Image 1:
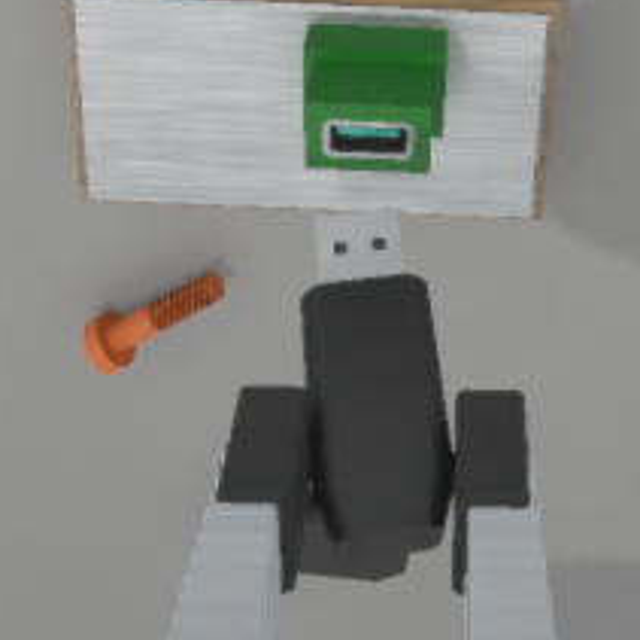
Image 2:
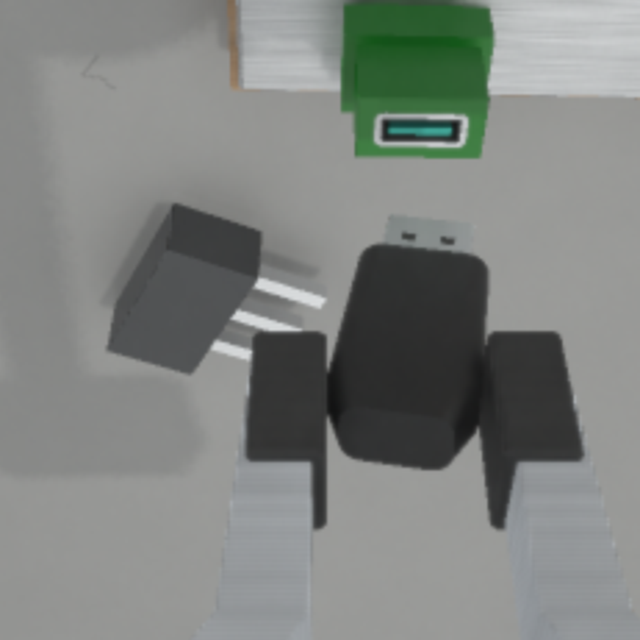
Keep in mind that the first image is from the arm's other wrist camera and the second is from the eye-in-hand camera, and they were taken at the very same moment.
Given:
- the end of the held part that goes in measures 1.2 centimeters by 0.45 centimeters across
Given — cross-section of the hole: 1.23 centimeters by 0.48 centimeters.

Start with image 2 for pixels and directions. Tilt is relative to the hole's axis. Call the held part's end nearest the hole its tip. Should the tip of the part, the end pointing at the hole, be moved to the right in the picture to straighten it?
No
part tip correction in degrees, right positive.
-8
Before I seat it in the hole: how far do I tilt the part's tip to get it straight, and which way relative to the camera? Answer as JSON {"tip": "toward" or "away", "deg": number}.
{"tip": "toward", "deg": 19}
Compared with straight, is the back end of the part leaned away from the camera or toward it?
Toward the camera
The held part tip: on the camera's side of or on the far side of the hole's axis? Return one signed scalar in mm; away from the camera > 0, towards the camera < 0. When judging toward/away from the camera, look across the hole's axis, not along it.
1
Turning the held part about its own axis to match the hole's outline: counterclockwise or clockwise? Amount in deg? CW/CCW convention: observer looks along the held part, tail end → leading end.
clockwise, 2 degrees
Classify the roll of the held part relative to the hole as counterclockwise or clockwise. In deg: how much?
counterclockwise, 2 degrees
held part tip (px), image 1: (356, 219)
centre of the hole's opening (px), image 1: (368, 139)
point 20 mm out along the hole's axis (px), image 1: (357, 223)
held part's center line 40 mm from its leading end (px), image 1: (387, 516)
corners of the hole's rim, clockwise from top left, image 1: (329, 125), (407, 128), (406, 154), (328, 151)
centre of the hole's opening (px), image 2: (420, 130)
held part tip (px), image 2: (430, 232)
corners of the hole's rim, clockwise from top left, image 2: (381, 117), (462, 119), (459, 142), (380, 141)
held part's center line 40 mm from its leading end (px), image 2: (398, 419)
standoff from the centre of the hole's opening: 20 mm
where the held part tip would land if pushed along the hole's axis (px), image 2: (421, 134)
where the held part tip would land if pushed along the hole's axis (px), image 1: (367, 135)
